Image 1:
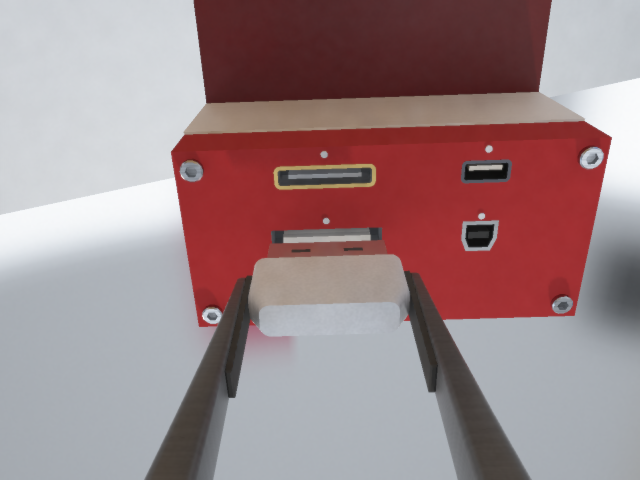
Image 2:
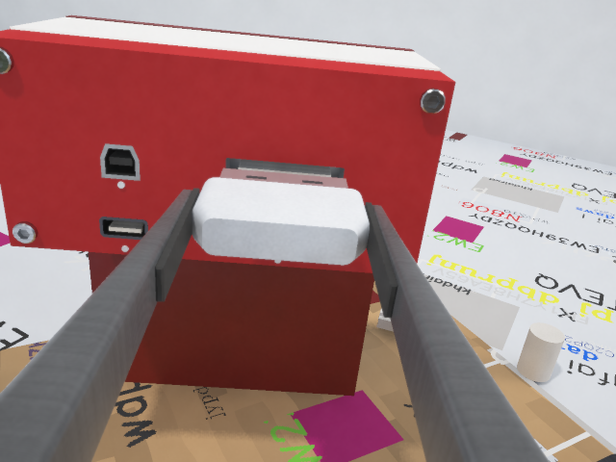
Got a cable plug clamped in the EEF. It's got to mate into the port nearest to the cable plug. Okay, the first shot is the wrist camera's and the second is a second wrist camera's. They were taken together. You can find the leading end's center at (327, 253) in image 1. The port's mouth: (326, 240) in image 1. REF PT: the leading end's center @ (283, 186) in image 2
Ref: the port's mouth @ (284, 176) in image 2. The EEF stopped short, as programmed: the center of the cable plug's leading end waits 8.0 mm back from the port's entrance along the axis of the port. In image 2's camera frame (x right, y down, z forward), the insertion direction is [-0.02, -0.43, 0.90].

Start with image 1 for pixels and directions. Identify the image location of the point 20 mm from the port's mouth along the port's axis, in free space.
(327, 273)

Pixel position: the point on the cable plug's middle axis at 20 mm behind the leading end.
(328, 288)

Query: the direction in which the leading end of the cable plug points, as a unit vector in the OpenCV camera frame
[0.00, -0.45, 0.89]

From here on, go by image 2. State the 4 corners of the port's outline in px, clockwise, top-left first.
(225, 157), (344, 168), (341, 194), (225, 184)

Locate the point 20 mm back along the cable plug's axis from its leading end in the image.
(281, 215)

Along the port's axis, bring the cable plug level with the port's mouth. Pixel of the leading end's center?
(284, 176)

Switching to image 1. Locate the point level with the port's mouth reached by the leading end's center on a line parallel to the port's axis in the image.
(326, 240)

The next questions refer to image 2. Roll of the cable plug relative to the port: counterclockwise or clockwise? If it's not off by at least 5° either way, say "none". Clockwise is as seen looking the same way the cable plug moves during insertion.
none

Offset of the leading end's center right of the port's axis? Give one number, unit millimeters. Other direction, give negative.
0
